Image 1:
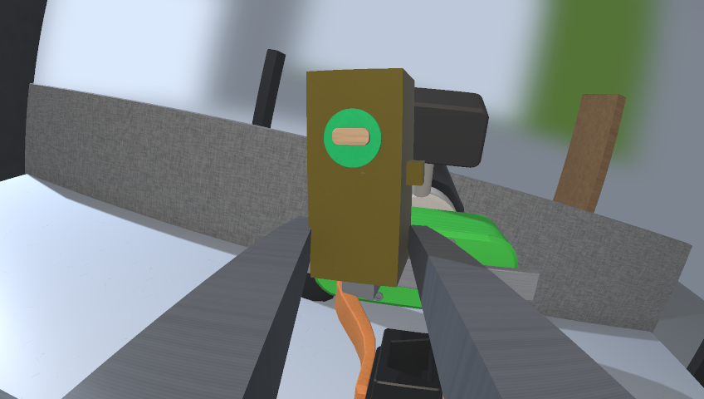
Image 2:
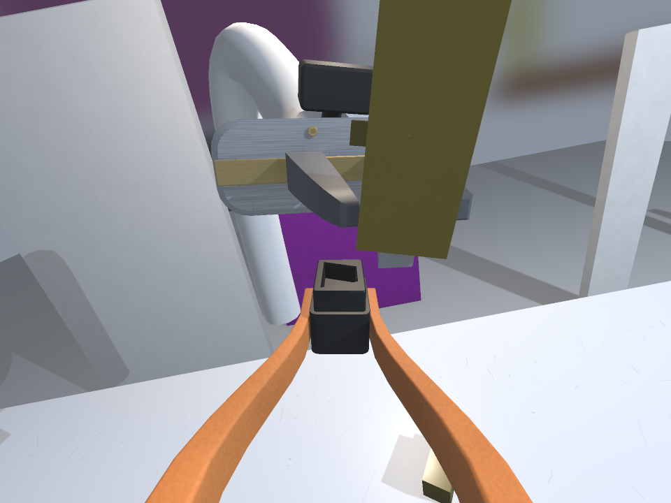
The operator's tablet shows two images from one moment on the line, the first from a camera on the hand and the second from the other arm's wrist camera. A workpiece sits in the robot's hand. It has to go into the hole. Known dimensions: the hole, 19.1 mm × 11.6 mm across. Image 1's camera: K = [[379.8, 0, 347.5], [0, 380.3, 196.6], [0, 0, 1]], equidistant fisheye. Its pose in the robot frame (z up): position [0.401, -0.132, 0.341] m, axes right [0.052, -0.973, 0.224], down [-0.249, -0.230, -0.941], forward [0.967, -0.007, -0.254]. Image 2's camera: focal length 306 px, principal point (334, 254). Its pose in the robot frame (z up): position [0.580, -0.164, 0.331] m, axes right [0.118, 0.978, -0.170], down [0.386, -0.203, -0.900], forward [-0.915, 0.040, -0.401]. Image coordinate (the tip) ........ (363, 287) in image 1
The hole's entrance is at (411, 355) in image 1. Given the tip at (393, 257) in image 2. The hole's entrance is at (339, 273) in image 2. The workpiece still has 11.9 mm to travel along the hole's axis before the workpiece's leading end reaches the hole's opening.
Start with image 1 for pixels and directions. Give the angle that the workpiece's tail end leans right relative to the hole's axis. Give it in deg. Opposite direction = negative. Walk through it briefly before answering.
Tip at (363, 287)
50 mm back along its center line: (365, 109)
If it were straight, that would be at (379, 109)
The difference has a component of 14.9 px left
At about 3.85 px/mm, that's 14.9 / 3.85 = 3.9 mm
Its tail end leans asin(3.9 / 50) = 4° that way, so its tip points right
Final answer: -4

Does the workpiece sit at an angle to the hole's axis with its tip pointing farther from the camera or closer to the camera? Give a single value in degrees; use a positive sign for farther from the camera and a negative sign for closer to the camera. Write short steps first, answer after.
If it were straight, the workpiece would be seen about 62° from end-on
It's seen about 65° from end-on
Its tail end leans 65 - 62 = 3° farther from the camera, so its tip points closer to the camera
Final answer: -3

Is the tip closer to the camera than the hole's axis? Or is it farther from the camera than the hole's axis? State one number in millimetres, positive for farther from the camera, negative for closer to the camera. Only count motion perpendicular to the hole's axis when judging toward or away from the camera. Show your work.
Image 1: tip at (363, 287), hole at (411, 355)
Image 2: tip at (393, 257), hole at (339, 273)
Let g be the gap along the axis, d the offset away from image 1's camera, and s the offset to the right in image 1
s ≈ -15.9 mm
In image 1 it looks 16.9 mm out along the axis: 0.8 g + 0.6 d + 0.06 s = 16.9
In image 2 it looks 4.5 mm out along the axis: 0.89 g - 0.45 d - 0.01 s = 4.5
Solving: g = 11.9 mm, d = 13.9 mm
Final answer: 13.9

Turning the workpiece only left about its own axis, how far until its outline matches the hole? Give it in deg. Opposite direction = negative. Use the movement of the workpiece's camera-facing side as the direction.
-5

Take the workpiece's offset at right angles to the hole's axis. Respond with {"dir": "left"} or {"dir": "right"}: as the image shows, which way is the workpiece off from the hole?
{"dir": "left"}

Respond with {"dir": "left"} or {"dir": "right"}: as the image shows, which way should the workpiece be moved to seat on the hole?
{"dir": "right"}
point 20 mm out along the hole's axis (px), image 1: (422, 292)
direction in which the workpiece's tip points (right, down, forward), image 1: [0.00, 0.98, 0.20]
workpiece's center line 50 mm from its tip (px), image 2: (425, 60)
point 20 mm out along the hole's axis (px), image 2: (339, 219)
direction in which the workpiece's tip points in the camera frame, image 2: [-0.06, 0.90, 0.43]
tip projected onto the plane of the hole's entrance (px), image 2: (391, 292)
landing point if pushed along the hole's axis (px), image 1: (359, 321)
